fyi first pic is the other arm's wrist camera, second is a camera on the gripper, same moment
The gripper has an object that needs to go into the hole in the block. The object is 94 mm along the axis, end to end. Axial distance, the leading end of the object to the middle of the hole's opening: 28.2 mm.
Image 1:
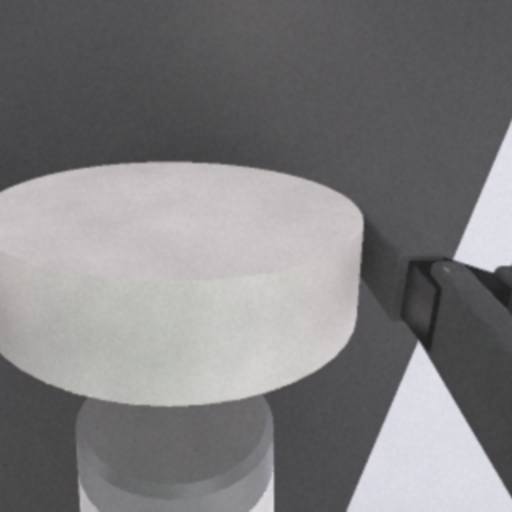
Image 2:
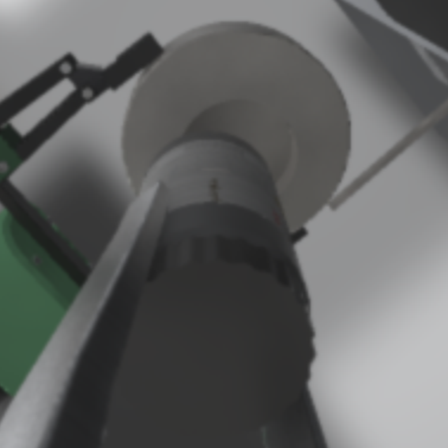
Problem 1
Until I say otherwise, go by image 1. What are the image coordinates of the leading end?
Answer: (174, 408)

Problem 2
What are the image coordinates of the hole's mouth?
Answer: (152, 292)

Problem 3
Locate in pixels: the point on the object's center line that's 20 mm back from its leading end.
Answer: (176, 471)

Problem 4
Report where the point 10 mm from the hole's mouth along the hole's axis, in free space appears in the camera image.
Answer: (152, 322)

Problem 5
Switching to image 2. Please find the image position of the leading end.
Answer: (208, 192)

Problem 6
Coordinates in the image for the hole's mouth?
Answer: (238, 157)

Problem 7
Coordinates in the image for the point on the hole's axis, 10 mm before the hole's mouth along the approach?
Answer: (240, 165)

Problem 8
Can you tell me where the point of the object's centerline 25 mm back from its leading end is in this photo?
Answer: (209, 220)

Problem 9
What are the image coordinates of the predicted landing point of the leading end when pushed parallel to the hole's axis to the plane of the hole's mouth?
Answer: (205, 165)

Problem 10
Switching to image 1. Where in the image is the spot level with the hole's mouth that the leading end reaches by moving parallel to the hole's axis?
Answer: (174, 317)

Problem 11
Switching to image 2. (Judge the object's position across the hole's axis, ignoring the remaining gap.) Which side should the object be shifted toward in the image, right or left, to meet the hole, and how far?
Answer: Right, 15.8 mm

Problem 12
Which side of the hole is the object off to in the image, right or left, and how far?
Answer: Left, 15.8 mm

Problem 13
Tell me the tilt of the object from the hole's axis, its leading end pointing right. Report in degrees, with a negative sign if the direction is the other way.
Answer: 2

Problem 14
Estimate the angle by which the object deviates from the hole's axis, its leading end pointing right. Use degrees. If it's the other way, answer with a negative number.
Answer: 2

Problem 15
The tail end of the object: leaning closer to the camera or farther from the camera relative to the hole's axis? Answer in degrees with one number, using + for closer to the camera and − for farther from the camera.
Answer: 1

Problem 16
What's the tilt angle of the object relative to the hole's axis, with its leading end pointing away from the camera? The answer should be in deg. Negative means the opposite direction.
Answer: 1

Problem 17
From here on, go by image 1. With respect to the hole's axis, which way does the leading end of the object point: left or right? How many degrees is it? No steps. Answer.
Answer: 2 degrees left

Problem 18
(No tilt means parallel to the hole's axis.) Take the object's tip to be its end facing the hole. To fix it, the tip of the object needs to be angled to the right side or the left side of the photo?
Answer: It needs to be angled to the right side.
